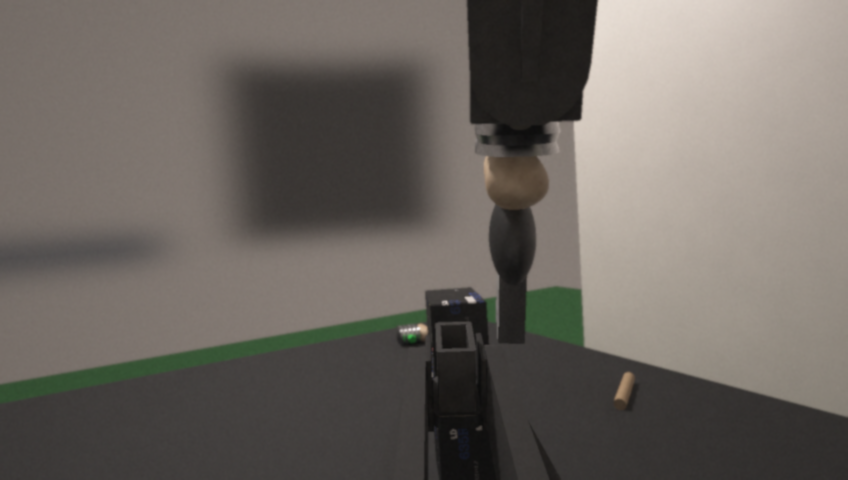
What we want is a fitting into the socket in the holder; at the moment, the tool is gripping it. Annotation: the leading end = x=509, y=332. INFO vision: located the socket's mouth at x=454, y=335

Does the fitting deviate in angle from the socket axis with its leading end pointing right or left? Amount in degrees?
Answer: 0°

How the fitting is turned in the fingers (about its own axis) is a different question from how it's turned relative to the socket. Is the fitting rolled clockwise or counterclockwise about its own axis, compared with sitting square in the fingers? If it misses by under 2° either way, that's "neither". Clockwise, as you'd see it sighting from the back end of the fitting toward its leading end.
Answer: neither

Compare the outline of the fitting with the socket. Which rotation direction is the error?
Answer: Clockwise

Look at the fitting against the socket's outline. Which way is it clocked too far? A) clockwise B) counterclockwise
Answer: A

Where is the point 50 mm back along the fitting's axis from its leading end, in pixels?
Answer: x=513, y=150

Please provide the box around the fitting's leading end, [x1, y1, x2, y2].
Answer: [496, 322, 524, 344]

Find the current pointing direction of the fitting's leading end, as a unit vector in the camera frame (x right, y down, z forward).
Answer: [0.04, 0.94, 0.33]

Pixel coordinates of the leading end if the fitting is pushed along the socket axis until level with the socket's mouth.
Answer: x=509, y=334
